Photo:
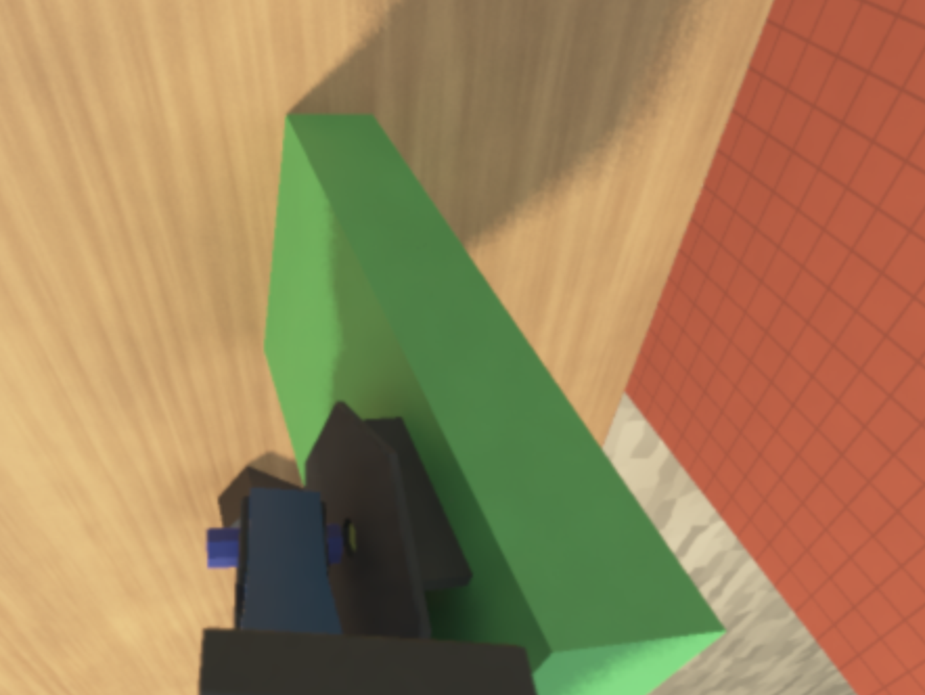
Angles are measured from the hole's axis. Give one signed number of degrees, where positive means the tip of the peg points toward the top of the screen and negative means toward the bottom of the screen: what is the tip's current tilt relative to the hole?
-3
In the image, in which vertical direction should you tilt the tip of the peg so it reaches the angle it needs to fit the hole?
Up
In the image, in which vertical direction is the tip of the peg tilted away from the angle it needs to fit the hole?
Down
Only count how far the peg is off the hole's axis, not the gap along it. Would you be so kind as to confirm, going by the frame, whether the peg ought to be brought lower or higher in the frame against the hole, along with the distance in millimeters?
Higher, 0.9 mm
